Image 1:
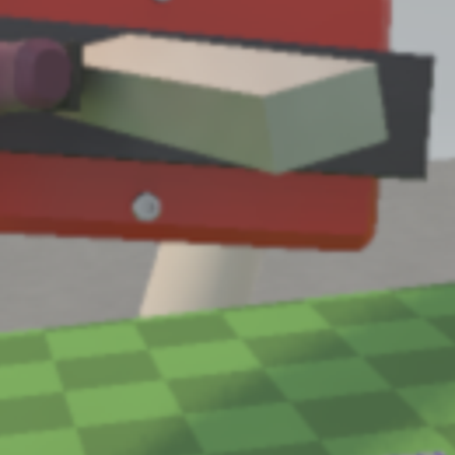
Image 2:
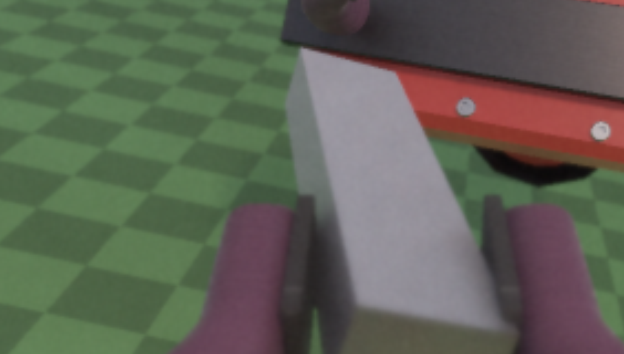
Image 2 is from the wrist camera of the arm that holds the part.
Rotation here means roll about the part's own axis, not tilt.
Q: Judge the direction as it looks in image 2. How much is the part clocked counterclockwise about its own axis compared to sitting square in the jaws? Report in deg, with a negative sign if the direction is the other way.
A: -18

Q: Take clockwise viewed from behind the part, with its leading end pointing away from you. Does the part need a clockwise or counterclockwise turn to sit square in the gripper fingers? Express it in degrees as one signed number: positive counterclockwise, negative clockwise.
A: +18
